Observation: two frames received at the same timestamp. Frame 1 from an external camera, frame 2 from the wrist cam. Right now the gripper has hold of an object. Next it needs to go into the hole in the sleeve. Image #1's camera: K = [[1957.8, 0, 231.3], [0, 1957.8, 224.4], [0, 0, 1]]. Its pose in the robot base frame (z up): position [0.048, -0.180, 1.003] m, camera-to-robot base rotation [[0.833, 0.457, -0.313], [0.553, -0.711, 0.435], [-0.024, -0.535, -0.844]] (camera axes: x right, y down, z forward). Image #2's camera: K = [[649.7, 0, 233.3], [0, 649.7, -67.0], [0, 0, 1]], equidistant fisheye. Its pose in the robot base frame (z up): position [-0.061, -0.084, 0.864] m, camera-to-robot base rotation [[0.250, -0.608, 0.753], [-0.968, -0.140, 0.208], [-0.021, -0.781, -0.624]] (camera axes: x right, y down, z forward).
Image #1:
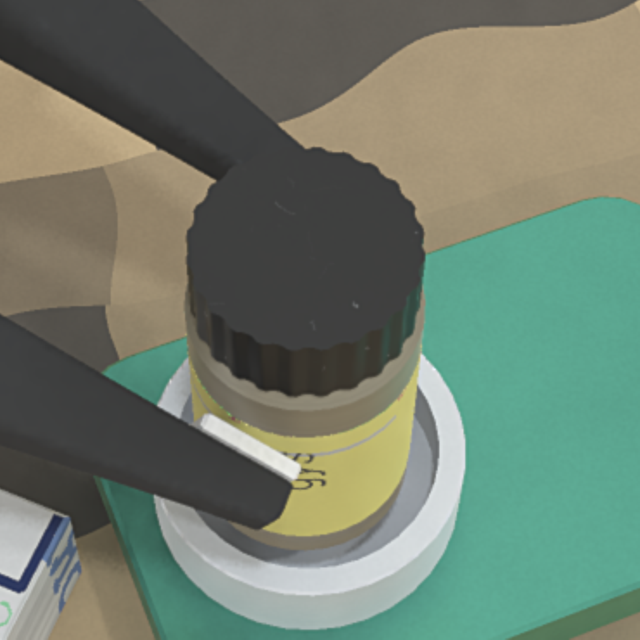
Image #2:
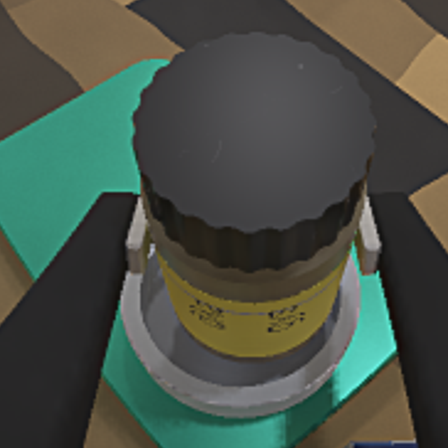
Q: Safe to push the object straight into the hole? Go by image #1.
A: Yes. It's lined up and straight, so guide it straight in.
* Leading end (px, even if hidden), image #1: [302, 458]
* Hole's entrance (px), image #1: [307, 444]
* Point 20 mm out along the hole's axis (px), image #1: [308, 381]
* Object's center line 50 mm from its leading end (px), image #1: [304, 285]
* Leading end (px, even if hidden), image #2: [252, 291]
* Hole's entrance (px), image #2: [240, 292]
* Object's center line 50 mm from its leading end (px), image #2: [253, 163]
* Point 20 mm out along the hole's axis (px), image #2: [238, 253]
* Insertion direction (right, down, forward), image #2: [0.02, 0.78, 0.62]
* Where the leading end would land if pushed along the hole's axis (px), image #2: [252, 292]
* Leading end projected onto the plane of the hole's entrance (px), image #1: [302, 458]
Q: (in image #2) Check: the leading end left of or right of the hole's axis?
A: Right
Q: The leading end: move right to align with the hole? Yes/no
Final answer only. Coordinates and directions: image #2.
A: No
